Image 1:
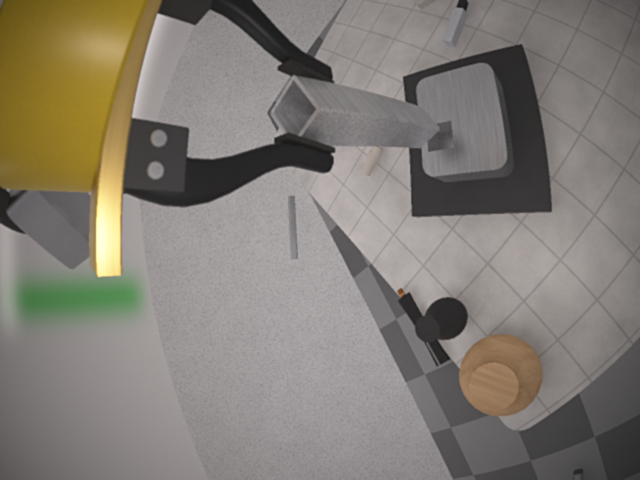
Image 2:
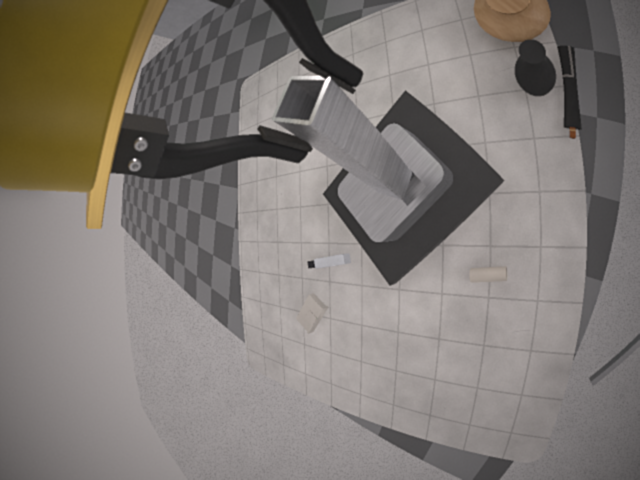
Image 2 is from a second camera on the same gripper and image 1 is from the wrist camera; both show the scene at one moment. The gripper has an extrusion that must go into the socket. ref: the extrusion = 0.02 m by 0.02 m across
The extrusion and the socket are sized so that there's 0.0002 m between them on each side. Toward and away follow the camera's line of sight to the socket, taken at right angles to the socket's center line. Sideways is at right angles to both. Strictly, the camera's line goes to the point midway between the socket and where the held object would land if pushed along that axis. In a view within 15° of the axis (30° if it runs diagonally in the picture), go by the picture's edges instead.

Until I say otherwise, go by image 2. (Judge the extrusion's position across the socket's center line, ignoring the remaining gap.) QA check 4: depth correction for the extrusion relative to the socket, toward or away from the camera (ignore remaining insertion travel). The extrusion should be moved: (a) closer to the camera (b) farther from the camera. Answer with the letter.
b
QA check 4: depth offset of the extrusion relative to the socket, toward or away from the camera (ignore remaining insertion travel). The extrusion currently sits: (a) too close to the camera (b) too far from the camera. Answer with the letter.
a
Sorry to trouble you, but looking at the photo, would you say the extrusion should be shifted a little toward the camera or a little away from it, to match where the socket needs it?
away
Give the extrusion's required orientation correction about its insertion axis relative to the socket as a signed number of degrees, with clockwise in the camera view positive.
30°
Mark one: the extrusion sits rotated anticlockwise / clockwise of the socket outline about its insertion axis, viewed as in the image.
anticlockwise
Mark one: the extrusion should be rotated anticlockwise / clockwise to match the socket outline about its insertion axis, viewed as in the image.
clockwise
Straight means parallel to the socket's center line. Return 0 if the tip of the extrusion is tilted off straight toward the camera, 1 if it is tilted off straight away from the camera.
1
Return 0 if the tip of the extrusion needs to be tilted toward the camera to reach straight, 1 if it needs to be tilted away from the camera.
0
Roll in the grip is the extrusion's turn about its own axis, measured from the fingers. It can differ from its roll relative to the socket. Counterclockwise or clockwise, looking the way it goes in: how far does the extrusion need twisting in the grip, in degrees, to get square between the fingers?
clockwise, 30 degrees
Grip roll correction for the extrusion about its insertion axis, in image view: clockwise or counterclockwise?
clockwise
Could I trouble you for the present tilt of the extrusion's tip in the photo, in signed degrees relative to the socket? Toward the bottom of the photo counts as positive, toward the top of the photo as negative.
+12°
